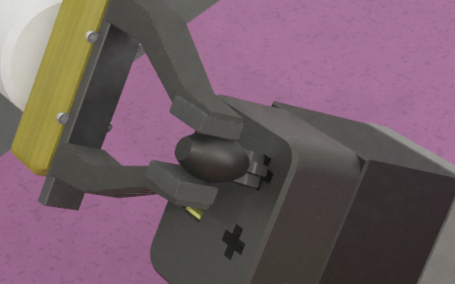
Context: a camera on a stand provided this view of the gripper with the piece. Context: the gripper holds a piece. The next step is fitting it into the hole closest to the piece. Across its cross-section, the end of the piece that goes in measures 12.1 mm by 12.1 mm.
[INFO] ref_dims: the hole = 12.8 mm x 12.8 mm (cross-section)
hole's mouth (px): [261, 172]
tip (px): [258, 172]
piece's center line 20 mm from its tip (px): [211, 157]
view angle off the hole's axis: 48°
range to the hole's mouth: 43.8 cm
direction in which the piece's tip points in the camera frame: [0.83, 0.26, 0.49]
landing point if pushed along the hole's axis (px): [262, 172]
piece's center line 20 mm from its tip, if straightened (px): [216, 164]

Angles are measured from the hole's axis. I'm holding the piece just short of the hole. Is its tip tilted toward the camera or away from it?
Toward the camera.

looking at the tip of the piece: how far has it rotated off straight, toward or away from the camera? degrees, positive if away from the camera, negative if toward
-11°

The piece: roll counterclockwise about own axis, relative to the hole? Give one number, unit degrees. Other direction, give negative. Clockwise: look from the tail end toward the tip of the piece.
+22

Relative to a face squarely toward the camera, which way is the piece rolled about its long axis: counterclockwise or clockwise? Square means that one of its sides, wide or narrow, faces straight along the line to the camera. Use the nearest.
counterclockwise

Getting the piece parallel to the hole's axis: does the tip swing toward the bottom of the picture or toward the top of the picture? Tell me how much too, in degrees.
6° up

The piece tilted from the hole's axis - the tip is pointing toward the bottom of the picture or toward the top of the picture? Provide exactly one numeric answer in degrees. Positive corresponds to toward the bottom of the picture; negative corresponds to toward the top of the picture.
+6

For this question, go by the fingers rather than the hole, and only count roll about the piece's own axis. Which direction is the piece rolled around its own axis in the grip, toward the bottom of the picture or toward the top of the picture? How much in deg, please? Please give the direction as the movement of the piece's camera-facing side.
22° up

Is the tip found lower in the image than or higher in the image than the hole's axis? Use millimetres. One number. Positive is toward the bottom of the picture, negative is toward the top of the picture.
+0.1
